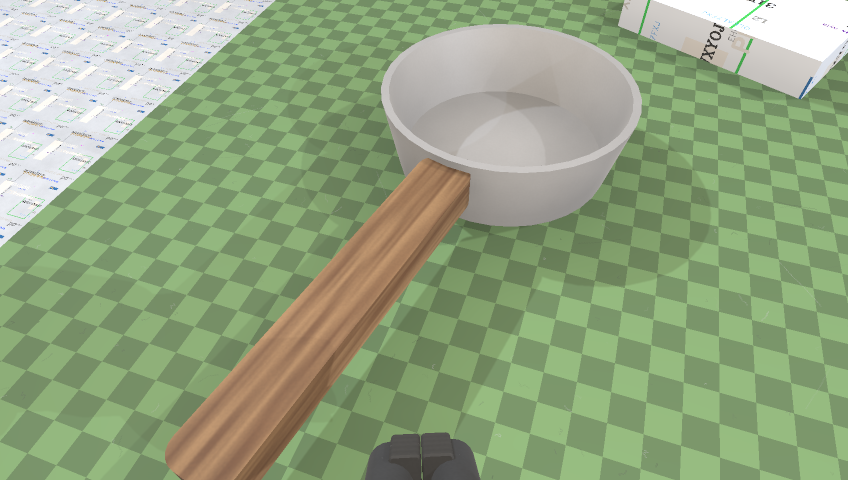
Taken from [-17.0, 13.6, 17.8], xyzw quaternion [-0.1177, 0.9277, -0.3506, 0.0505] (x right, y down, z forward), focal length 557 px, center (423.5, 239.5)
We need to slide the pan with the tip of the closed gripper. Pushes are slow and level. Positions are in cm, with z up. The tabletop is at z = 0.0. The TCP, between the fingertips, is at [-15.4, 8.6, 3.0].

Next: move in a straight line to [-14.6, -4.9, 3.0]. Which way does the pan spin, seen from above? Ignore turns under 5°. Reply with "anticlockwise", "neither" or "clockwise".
neither
